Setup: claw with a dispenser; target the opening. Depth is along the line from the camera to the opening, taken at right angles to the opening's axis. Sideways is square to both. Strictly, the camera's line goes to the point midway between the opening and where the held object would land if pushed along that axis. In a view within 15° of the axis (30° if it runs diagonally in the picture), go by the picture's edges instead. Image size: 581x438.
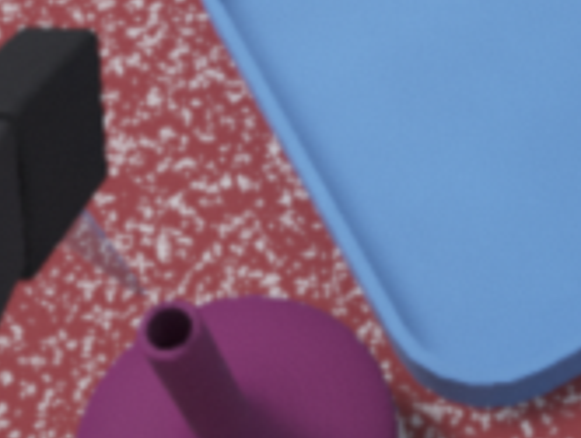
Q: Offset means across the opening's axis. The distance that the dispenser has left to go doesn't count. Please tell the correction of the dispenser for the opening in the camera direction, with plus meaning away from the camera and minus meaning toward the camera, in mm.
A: -5.2 mm

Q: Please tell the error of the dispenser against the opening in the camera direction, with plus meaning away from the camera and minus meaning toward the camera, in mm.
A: +5.2 mm

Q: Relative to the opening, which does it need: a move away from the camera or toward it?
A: toward

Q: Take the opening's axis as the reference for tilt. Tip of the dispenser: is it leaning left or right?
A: Right.

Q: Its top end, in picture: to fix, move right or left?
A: right

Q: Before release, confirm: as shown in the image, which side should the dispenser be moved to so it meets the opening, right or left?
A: Right

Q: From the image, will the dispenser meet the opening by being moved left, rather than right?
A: No
